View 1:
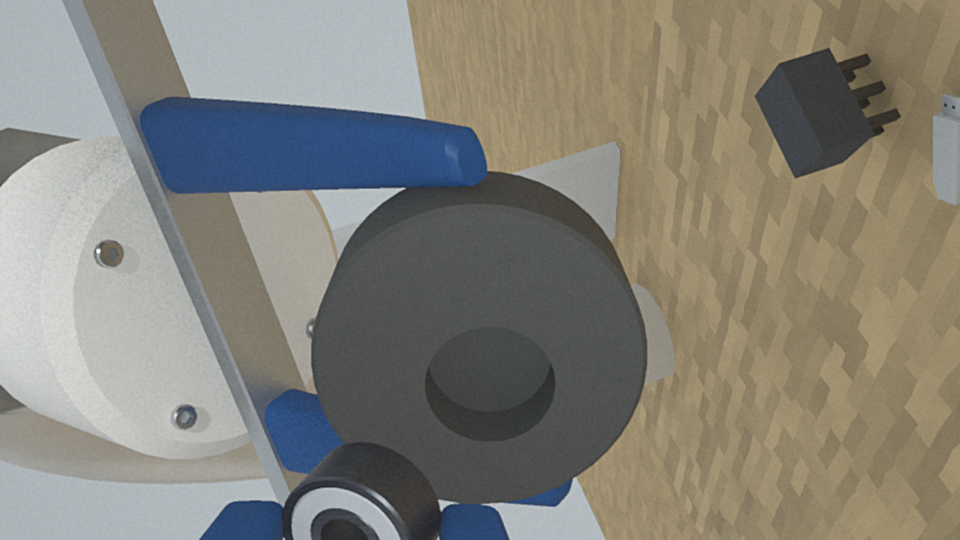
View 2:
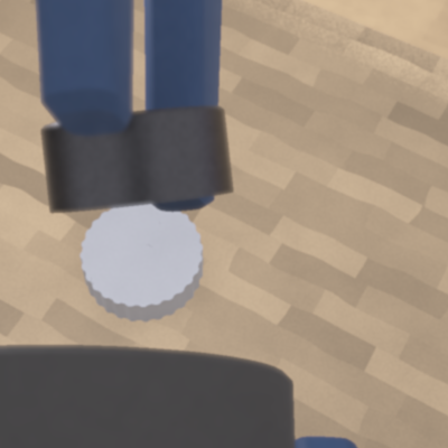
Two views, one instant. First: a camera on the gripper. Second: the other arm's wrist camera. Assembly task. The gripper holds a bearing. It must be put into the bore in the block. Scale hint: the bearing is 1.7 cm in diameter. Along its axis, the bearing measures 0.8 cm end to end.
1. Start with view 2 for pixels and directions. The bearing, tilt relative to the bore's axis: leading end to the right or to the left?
right
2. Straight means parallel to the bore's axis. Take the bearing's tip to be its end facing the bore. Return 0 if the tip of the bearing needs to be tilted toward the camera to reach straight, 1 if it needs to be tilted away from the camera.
0
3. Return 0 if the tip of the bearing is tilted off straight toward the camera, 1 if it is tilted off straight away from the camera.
1
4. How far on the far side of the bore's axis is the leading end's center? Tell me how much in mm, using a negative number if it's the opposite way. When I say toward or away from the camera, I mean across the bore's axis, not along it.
-15.8
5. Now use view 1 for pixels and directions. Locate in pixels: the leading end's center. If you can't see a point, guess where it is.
[376, 504]
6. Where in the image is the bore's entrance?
[490, 385]
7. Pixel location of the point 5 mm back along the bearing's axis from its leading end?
[357, 528]
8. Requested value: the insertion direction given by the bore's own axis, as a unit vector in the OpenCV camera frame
[0.00, -0.37, 0.93]
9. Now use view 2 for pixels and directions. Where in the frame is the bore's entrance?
[104, 378]
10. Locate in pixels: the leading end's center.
[142, 201]
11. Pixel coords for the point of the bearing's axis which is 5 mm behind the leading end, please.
[136, 147]
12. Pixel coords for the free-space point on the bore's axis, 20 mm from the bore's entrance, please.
[110, 191]
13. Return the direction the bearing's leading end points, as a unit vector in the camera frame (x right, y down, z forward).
[0.11, 0.99, 0.00]
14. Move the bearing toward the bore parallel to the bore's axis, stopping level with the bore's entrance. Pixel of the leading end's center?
[139, 356]
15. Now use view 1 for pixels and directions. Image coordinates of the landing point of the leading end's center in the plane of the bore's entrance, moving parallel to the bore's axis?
[387, 440]
